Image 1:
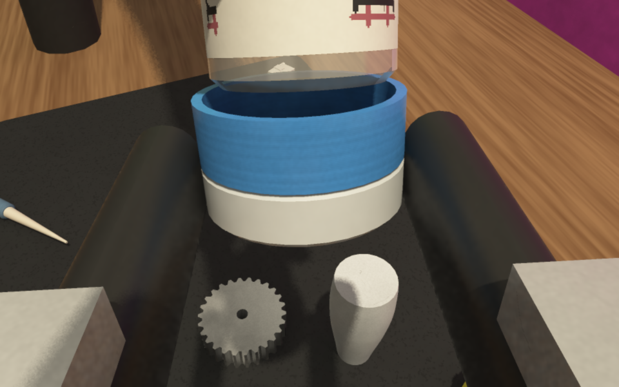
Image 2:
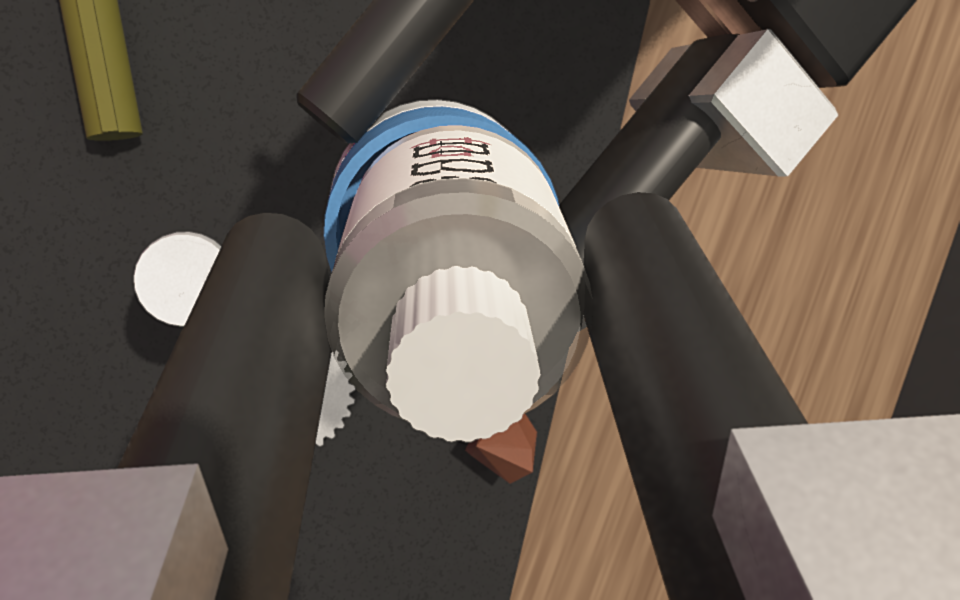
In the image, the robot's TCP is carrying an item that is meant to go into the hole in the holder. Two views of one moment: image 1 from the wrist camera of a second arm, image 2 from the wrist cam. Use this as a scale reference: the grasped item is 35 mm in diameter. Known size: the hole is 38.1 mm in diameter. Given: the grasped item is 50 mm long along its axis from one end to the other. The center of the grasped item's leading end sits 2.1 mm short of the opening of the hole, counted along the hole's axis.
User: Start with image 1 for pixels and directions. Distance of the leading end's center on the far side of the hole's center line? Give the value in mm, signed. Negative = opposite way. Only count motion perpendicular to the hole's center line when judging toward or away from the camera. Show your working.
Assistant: Image 1: leading end at (303, 83), hole at (298, 90)
Image 2: leading end at (454, 223), hole at (445, 236)
Let g be the gap along the axis, d the offset away from image 1's camera, and s the offset to the right in image 1
s ≈ 1.0 mm
In image 1 it looks 1.3 mm out along the axis: 0.97 g + 0.22 d = 1.3
In image 2 it looks 2.2 mm across the axis (right is positive): -0.87 d - 0.5 s = 2.2
Solving: g = 2.0 mm, d = -3.1 mm
Answer: -3.1
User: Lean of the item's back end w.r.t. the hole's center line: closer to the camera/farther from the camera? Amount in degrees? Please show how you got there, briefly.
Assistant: If it were straight, the item would be seen about 78° from end-on
It's seen about 85° from end-on
Its back end leans 85 - 78 = 7° farther from the camera, so its leading end points closer to the camera
Answer: farther, 7 degrees
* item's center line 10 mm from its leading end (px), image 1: (301, 27)
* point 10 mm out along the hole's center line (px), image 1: (296, 38)
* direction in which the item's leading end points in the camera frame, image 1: [0.05, 0.95, 0.30]
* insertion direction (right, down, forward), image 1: [0.04, 0.90, 0.42]
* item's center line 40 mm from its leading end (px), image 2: (461, 337)
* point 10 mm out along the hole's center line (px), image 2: (451, 254)
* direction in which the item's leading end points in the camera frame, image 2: [-0.05, -0.45, 0.89]
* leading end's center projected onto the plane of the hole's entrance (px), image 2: (452, 220)
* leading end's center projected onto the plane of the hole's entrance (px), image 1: (304, 94)
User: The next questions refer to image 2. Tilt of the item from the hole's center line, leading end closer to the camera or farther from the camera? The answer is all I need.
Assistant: closer
